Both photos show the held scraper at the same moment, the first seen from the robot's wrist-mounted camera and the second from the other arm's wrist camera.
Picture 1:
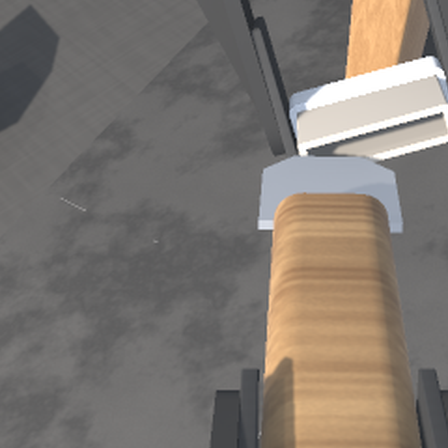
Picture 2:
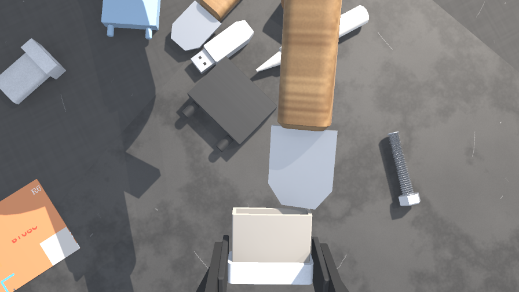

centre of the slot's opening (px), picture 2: (271, 211)
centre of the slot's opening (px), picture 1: (377, 141)
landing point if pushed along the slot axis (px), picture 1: (327, 154)
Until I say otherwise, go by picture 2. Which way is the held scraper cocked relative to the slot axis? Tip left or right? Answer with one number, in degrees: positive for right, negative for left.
-1.2
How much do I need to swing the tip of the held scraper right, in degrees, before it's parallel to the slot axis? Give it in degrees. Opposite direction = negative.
1.2
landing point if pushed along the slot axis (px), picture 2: (298, 212)
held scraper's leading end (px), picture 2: (298, 206)
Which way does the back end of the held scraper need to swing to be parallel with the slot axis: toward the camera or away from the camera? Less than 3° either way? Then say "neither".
neither
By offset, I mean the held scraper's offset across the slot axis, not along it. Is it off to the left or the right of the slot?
right
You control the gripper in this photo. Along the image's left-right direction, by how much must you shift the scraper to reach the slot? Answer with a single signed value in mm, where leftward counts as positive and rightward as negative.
+10.0 mm
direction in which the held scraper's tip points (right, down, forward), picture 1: [-0.03, -0.30, 0.95]
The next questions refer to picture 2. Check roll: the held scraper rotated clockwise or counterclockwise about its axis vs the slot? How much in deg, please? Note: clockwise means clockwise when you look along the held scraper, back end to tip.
clockwise, 17.1°
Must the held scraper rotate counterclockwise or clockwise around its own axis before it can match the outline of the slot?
counterclockwise
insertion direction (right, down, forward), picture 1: [-0.05, -0.28, 0.96]
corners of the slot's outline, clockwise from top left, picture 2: (236, 208), (306, 209), (308, 214), (235, 213)
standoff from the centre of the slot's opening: 0.22 cm
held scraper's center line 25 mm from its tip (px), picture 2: (302, 142)
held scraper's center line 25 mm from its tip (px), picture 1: (330, 212)
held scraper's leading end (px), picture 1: (327, 158)
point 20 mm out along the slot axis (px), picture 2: (273, 161)
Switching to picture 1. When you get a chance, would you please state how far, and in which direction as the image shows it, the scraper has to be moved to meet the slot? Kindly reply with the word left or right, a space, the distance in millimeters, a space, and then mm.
right 9.9 mm
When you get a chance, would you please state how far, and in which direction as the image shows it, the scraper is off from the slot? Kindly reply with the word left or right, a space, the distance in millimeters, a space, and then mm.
left 9.9 mm
